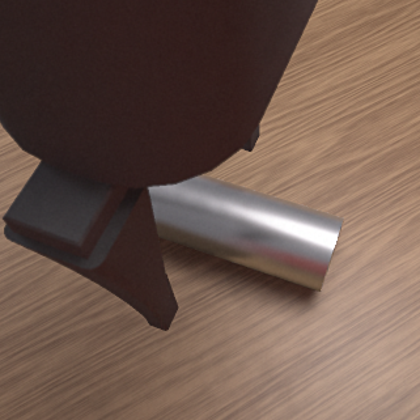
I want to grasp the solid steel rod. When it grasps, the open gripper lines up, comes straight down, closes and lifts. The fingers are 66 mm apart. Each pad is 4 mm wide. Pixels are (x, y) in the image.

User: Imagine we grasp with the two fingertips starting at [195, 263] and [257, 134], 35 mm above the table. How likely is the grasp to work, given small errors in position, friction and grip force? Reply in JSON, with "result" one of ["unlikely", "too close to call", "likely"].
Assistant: {"result": "unlikely"}
